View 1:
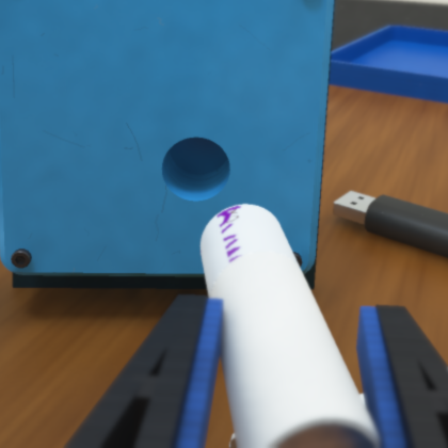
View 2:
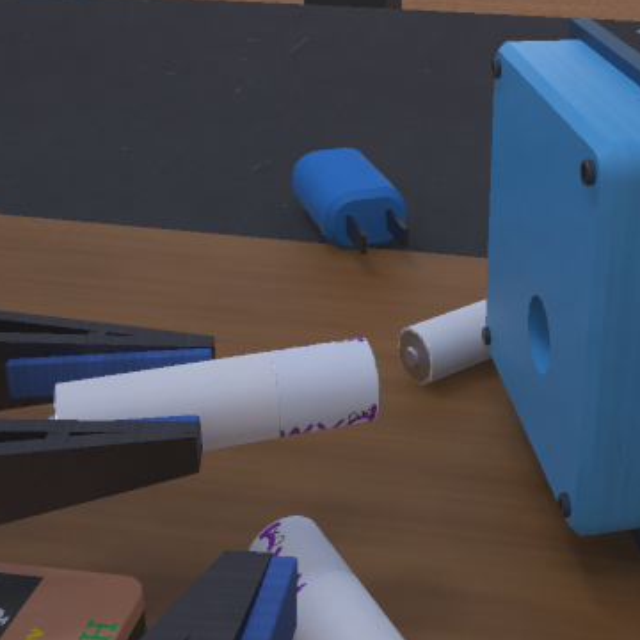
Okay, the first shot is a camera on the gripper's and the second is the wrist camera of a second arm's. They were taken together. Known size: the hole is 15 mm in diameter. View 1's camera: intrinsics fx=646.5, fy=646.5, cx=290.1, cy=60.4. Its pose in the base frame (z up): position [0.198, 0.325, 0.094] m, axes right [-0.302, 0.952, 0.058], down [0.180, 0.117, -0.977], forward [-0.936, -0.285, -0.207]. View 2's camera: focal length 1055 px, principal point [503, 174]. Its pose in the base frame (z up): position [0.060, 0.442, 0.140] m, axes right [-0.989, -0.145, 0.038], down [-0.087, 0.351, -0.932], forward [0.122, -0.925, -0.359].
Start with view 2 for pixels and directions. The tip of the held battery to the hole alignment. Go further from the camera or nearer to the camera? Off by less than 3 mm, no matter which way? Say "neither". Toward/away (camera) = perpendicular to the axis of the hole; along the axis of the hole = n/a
further

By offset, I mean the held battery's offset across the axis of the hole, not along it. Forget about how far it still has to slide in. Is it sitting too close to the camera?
Yes

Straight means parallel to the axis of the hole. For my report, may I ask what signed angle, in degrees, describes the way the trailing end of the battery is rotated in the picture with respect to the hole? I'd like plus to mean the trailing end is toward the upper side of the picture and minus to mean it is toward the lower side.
-3.6°

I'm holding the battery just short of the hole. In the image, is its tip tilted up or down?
Up

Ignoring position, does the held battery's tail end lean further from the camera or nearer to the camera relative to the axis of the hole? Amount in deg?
nearer, 7.3 deg

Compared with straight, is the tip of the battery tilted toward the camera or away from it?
The tip is tilted 7.3° away from the camera.
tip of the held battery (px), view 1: [241, 242]
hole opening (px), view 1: [196, 169]
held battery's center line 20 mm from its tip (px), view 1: [263, 308]
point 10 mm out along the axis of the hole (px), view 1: [193, 187]
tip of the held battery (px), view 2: [369, 378]
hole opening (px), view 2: [538, 334]
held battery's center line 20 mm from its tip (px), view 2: [252, 397]
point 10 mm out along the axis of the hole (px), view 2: [487, 339]
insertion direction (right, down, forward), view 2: [0.97, -0.05, 0.24]
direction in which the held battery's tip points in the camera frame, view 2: [0.92, -0.09, 0.37]
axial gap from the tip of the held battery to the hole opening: 33 mm
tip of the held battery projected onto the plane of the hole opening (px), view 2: [553, 360]
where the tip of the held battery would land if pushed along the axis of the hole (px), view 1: [240, 169]
